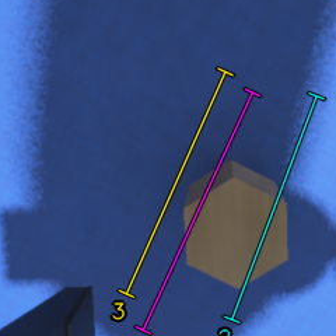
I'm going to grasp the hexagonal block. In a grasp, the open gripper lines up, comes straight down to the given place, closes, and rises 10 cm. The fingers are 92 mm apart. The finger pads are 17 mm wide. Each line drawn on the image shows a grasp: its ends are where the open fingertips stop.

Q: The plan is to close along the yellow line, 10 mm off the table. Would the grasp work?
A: No.
